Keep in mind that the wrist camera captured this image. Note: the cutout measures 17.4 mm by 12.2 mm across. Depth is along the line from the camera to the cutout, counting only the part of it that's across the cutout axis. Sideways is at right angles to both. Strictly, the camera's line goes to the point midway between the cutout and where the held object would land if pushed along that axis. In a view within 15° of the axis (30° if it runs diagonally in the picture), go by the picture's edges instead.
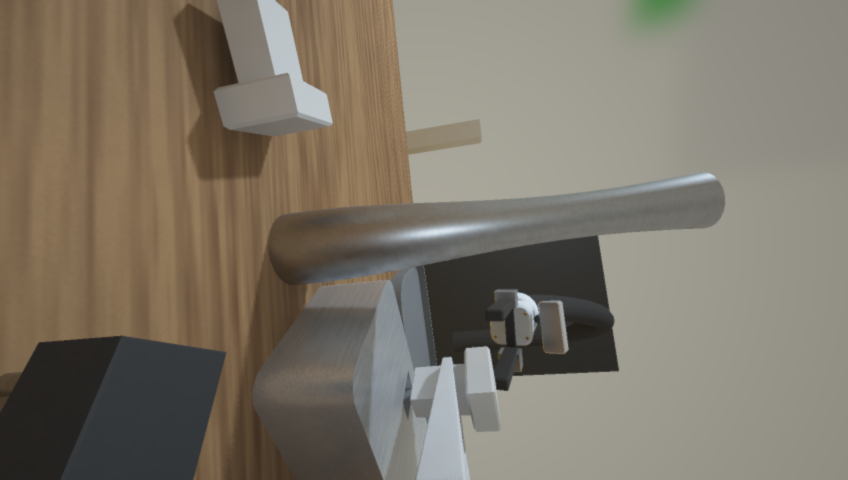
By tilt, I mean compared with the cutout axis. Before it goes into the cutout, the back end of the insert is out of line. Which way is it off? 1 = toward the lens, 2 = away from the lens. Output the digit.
1
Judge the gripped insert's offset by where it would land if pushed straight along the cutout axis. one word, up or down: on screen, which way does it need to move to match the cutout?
down
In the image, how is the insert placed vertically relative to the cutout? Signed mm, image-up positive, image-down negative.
+1.2 mm
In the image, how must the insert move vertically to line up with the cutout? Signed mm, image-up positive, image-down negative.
-1.2 mm
